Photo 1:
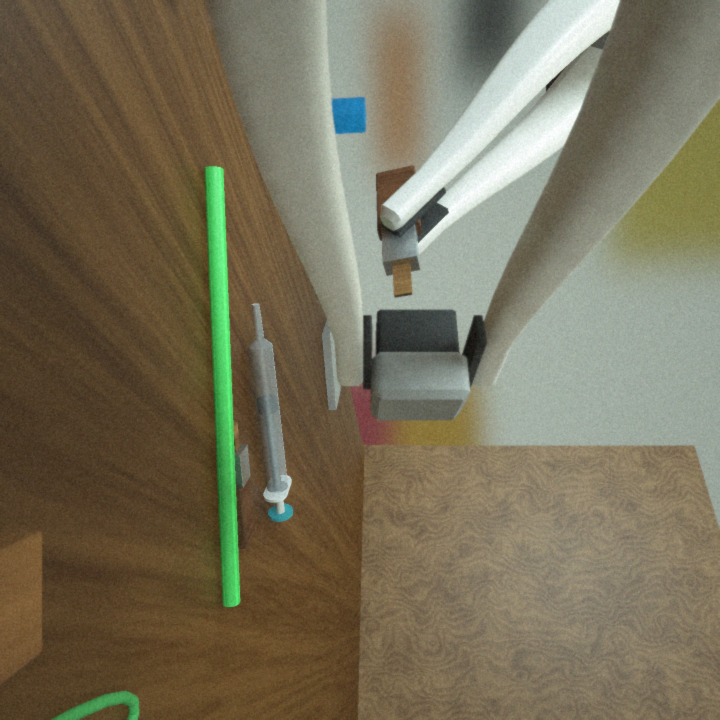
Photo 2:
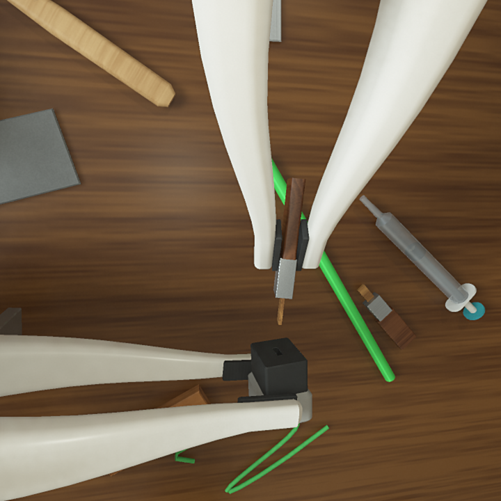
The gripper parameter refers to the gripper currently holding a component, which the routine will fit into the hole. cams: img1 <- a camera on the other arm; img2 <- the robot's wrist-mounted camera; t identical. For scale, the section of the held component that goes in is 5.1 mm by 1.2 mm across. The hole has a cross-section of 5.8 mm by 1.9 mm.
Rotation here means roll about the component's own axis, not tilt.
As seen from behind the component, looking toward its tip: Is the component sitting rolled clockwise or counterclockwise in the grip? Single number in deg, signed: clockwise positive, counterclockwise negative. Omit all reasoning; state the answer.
0

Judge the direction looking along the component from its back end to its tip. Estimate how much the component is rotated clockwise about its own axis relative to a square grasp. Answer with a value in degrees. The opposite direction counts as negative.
0
